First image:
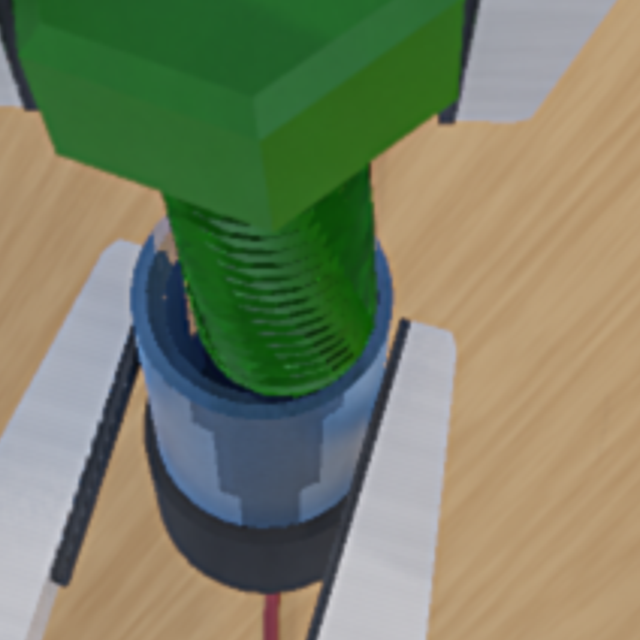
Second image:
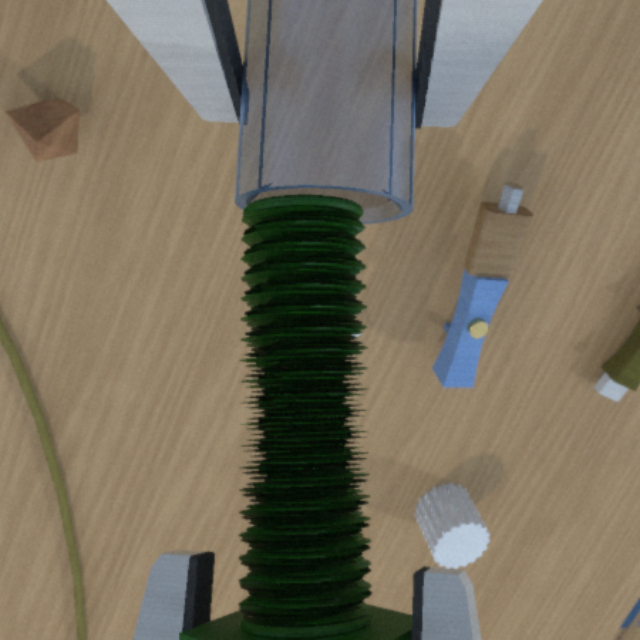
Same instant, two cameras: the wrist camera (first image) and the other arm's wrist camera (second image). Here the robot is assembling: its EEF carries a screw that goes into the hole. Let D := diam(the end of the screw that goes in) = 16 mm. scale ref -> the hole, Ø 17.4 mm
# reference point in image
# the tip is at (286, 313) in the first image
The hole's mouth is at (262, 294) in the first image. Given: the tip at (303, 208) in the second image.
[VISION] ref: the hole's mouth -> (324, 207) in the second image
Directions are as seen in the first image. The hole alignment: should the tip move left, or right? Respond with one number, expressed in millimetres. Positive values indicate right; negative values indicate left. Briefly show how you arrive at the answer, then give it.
Tip at (286, 313), hole at (262, 294)
Gap along the axis ≈ 0.5 mm
Pushed straight in, it lands at (286, 315)
Its miss has a component of 24.2 px right
Scale that way ≈ 11.45 px/mm
Offset = 24.2 / 11.45 = 2.1 mm
Final answer: -2.1
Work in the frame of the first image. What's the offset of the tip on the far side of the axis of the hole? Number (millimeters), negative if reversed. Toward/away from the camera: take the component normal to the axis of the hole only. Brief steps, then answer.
The first image: tip at (286, 313), hole at (262, 294)
The second image: tip at (303, 208), hole at (324, 207)
Let g be the gap along the axis, d the offset away from the first image's camera, and s the offset to the right in the first image
s ≈ 2.1 mm
In the first image it looks -1.7 mm out along the axis: 0.37 g + 0.93 d - 0.02 s = -1.7
In the second image it looks 0.3 mm out along the axis: 0.98 g + 0.2 d + 0.08 s = 0.3
Solving: g = 0.5 mm, d = -2.0 mm
Final answer: -2.0
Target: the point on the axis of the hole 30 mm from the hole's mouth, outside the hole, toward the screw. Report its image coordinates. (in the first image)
(257, 143)
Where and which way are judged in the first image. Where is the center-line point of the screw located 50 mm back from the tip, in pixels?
(243, 24)
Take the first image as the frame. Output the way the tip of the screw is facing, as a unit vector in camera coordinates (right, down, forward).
[0.00, 0.36, 0.93]
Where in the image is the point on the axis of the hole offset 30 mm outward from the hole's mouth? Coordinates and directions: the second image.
(314, 445)
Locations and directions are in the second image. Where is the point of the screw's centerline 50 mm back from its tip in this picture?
(306, 627)
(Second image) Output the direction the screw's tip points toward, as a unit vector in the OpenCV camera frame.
[-0.03, -0.98, 0.22]
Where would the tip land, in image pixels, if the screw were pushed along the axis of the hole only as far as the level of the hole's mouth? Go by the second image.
(303, 204)
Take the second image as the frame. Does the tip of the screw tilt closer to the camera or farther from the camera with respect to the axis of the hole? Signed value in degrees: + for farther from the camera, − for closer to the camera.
1
